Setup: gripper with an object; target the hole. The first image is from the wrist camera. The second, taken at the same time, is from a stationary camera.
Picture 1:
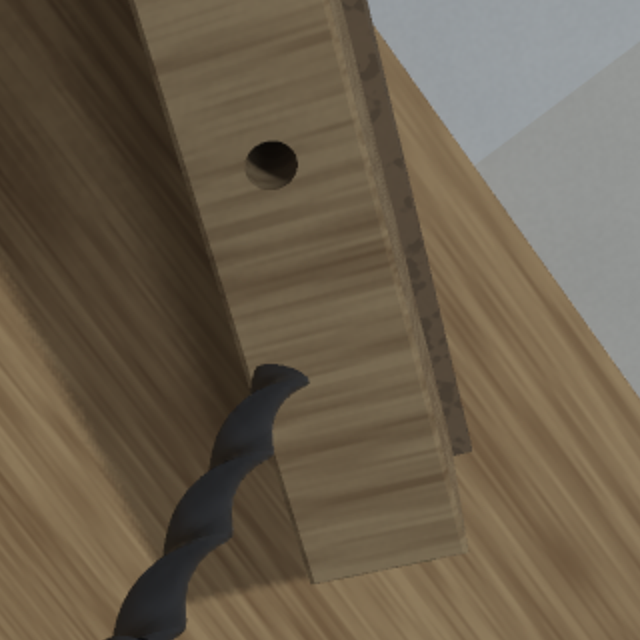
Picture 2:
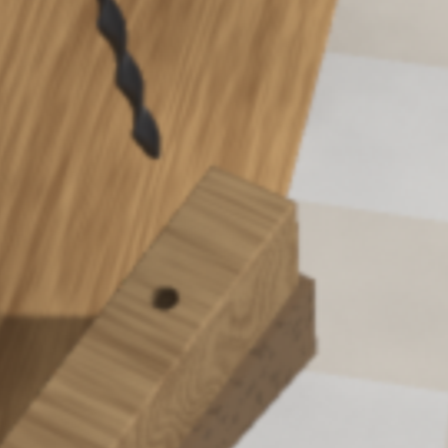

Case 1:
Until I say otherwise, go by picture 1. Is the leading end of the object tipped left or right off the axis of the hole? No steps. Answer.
right
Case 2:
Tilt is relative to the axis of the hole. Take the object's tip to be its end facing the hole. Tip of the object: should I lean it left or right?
Left.
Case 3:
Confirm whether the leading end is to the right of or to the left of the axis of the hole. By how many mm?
1 mm right
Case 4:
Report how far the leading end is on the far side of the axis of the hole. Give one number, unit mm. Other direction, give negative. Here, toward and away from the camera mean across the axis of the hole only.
1
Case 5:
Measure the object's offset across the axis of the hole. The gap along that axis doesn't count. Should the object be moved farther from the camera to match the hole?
No
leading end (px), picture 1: [281, 376]
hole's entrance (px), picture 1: [271, 165]
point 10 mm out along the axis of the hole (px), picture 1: [271, 206]
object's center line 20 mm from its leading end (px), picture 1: [212, 507]
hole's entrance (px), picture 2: [164, 298]
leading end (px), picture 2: [151, 152]
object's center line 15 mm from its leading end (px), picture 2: [129, 83]
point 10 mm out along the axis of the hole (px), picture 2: [161, 264]
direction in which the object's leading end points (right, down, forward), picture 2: [0.31, 0.62, 0.72]
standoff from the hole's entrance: 42 mm
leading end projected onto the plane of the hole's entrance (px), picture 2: [164, 303]
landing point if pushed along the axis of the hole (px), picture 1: [279, 172]
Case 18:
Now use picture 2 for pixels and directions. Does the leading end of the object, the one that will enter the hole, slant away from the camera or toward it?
toward
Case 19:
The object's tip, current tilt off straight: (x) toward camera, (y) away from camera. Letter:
x
